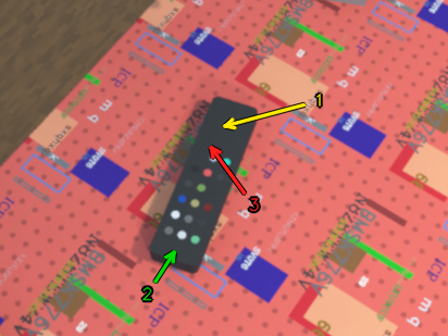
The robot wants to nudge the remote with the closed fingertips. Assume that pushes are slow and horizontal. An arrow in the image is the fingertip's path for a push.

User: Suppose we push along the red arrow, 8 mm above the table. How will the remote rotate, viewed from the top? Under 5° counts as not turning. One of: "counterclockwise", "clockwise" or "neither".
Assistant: counterclockwise
